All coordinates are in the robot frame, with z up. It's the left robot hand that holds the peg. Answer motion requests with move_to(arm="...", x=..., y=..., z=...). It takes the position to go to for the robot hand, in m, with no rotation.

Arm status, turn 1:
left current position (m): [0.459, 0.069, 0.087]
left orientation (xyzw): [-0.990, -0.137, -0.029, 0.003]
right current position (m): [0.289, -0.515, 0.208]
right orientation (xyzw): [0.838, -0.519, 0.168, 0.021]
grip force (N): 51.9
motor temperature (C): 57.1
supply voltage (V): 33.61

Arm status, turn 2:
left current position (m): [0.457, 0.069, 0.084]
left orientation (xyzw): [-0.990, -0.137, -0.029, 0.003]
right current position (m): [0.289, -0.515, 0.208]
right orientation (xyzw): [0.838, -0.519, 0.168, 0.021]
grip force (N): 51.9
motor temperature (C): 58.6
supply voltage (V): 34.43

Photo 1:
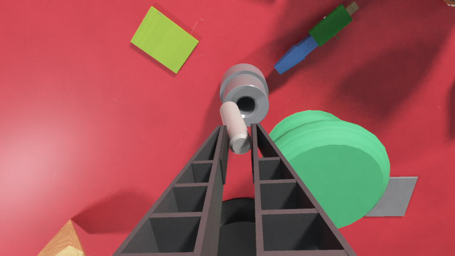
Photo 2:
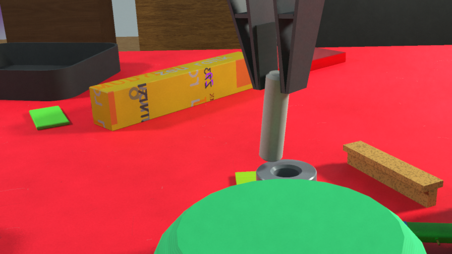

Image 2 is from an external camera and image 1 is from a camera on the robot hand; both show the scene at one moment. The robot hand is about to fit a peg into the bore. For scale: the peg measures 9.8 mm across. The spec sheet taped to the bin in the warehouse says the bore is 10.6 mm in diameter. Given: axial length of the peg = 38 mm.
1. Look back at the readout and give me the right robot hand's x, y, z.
[0.289, -0.515, 0.208]
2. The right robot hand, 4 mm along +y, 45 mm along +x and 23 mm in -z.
move_to(arm="right", x=0.334, y=-0.511, z=0.185)
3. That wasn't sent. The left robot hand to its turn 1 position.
move_to(arm="left", x=0.459, y=0.069, z=0.087)
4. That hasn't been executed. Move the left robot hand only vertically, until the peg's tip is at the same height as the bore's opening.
move_to(arm="left", x=0.457, y=0.069, z=0.081)
